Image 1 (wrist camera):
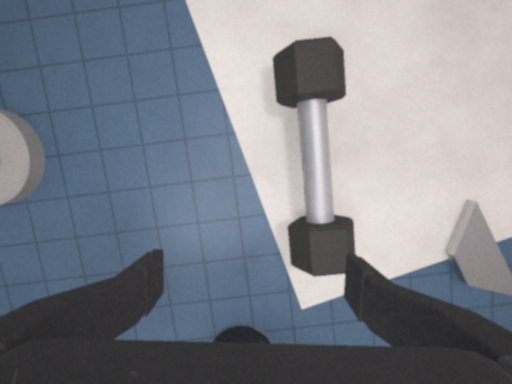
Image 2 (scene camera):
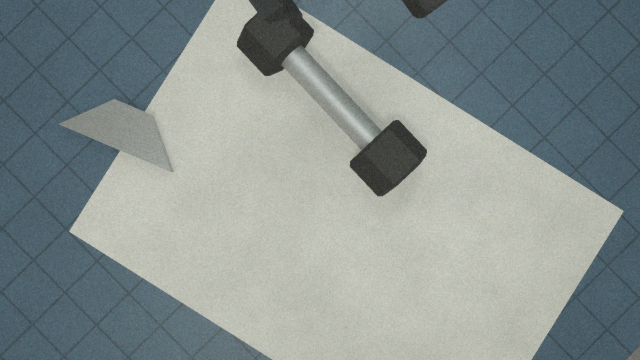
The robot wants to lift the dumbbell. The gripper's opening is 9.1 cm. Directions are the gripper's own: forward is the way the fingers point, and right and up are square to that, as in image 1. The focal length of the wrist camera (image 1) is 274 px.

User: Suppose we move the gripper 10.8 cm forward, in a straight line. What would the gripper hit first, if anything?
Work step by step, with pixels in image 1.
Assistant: Path of the gripper's tip: [254, 273] to [255, 222]
Height above the table: 12.8 cm to 2.0 cm
After 7.9 cm, a finger hits the dumbbell at [313, 246].
Answer: The dumbbell
